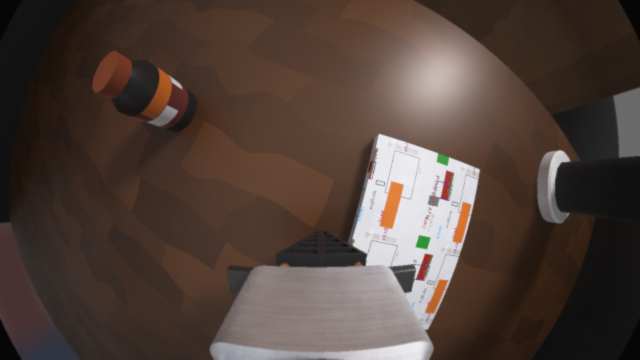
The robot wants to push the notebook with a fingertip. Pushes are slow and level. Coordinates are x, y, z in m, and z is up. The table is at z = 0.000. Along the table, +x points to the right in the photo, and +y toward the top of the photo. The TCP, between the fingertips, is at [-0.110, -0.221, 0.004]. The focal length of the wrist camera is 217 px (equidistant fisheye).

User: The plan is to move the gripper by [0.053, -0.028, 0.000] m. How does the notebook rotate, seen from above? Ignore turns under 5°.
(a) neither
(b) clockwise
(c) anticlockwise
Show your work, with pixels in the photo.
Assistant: The push goes from [321, 238] to [387, 269].
In the photo, it goes mostly right.
The center of mass is at [409, 245].
The push's line passes below the center of mass.
Pushing right, below the center of mass, turns it counterclockwise.
Answer: c
